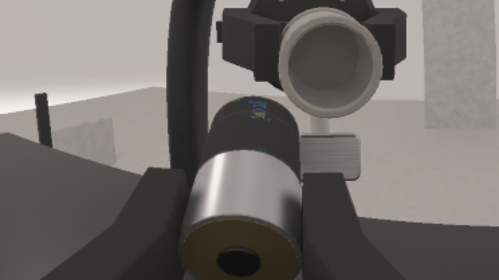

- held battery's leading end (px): (254, 134)
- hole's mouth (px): (331, 68)
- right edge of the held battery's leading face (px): (299, 134)
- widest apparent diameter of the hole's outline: 86 px
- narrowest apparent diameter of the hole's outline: 83 px

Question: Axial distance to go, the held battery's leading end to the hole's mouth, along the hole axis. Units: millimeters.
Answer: Hard to tell when looking along the axis: probably 9 to 24 mm. A look from the side would settle it.
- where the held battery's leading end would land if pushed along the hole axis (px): (257, 121)

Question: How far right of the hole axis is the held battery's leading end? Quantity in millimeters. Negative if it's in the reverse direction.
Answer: -23.4

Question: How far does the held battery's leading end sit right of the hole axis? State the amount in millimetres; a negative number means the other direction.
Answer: -23.4

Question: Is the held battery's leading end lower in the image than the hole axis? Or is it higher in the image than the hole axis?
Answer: lower

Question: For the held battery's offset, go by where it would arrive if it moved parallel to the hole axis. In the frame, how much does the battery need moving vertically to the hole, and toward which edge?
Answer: 17.7 mm, toward the top edge

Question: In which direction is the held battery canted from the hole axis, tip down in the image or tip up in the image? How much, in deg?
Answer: up, 15°

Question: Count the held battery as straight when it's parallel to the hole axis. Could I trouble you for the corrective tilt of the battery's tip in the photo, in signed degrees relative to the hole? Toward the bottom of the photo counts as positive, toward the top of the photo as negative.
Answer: +15°
